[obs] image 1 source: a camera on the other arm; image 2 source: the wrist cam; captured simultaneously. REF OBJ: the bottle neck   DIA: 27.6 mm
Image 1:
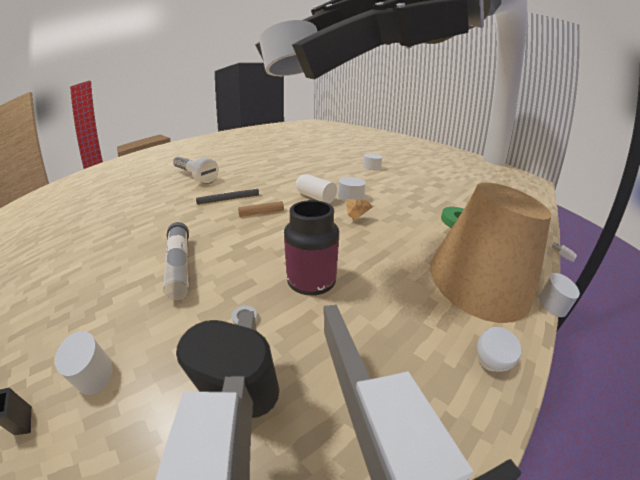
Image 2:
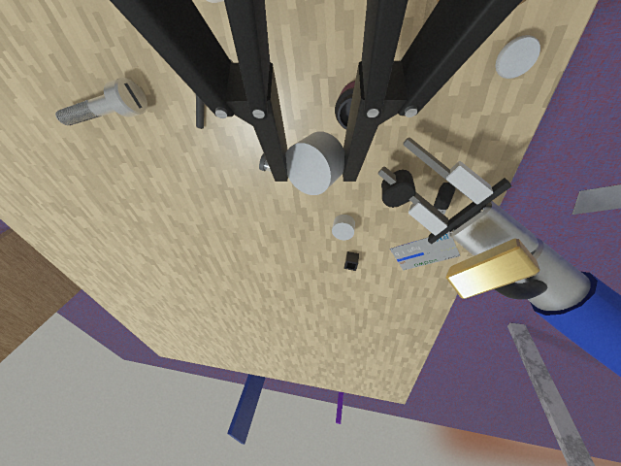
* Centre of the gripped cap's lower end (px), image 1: [295, 65]
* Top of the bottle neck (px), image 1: [311, 208]
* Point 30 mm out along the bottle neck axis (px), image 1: [312, 160]
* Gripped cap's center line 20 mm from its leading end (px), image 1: [288, 36]
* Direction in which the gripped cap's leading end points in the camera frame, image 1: [0.20, 0.94, 0.28]
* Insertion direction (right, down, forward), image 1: [-0.02, 0.85, 0.53]
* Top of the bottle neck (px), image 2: [352, 114]
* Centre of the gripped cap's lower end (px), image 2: [323, 157]
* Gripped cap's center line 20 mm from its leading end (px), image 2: [307, 170]
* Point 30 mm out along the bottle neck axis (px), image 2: [349, 125]
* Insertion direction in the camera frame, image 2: [0.20, -0.64, 0.74]
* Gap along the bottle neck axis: 0.0845 m
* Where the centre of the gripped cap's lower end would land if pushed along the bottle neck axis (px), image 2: [338, 118]
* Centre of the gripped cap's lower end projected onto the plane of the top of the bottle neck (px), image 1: [295, 203]

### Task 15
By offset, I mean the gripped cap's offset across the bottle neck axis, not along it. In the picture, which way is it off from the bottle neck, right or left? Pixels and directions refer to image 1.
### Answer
left

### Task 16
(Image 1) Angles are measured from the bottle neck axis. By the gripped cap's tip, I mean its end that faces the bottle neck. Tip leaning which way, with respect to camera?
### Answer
Toward the camera.

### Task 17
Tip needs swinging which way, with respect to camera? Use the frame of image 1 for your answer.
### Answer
Away from the camera.

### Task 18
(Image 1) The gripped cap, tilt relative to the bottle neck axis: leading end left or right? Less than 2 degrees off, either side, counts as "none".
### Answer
Right

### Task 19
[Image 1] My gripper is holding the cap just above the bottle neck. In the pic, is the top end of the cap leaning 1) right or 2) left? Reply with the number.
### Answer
2

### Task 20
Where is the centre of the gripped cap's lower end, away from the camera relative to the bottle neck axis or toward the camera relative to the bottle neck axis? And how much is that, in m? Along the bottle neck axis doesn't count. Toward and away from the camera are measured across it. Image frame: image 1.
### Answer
Away, 0.0080 m

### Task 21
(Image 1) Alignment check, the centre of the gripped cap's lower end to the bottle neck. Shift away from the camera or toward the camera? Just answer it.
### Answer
Toward

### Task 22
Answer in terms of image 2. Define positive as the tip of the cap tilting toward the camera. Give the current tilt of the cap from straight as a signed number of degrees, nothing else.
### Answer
6.1

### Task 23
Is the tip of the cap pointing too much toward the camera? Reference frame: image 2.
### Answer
Yes
